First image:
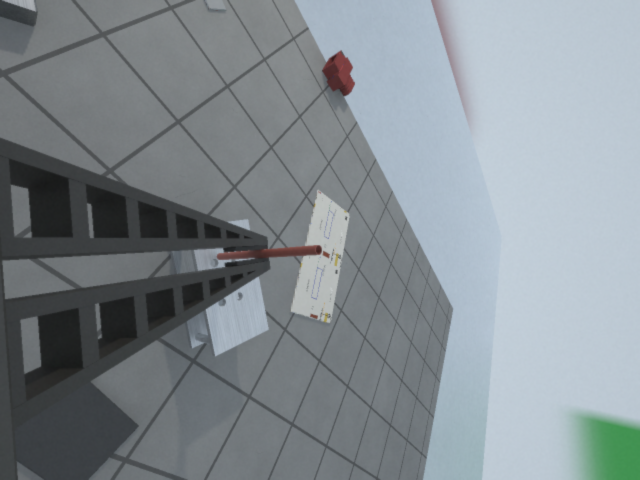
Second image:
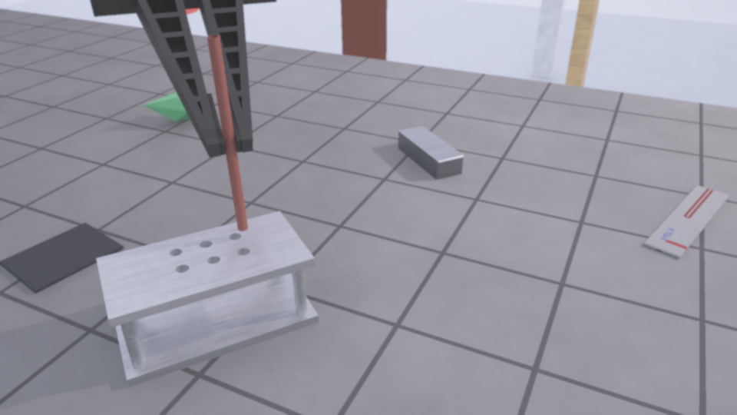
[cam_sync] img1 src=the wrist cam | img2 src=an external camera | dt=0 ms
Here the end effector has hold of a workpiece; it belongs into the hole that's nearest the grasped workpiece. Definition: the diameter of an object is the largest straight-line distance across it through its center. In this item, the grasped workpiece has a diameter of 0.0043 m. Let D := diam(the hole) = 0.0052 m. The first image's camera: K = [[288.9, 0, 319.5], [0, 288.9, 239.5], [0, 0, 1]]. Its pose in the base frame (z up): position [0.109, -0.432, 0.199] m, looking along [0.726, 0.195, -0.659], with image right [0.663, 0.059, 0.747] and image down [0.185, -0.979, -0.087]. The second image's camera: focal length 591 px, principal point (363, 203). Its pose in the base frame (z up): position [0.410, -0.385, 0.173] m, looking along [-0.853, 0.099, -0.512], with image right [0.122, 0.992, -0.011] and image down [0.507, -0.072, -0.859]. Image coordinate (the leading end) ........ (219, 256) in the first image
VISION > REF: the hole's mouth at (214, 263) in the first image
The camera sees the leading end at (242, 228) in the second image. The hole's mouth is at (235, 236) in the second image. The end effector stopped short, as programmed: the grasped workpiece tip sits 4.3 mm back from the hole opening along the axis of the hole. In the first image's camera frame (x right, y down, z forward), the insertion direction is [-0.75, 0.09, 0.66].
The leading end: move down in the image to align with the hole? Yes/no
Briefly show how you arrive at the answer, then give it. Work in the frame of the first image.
Leading end at (219, 256), hole at (214, 263)
Gap along the axis ≈ 4.3 mm
Pushed straight in, it lands at (216, 256)
Its miss has a component of 5.9 px up in the image
Scale that way ≈ 1.64 px/mm
Offset = 5.9 / 1.64 = 3.6 mm
=> yes

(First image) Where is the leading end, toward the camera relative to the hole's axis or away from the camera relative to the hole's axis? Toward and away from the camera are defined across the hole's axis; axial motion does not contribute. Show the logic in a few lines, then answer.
The first image: leading end at (219, 256), hole at (214, 263)
The second image: leading end at (242, 228), hole at (235, 236)
Let g be the gap along the axis, d the offset away from the first image's camera, and s the offset downward in the first image
s ≈ -3.6 mm
In the first image it looks 3.3 mm out along the axis: 0.48 g + 0.88 d + 0.02 s = 3.3
In the second image it looks 2.9 mm out along the axis: 0.84 g - 0.54 d - 0.04 s = 2.9
Solving: g = 4.3 mm, d = 1.5 mm
=> away

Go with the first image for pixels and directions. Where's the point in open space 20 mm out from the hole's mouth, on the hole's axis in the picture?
(232, 261)

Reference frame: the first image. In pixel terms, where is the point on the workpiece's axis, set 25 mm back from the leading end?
(243, 255)

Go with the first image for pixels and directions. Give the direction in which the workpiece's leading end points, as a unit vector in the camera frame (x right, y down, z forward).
[-0.75, 0.07, 0.66]

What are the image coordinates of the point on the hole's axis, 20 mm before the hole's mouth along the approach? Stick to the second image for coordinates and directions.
(228, 195)

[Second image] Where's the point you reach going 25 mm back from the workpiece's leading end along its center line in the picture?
(234, 175)

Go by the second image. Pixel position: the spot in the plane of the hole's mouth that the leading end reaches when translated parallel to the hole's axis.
(244, 236)
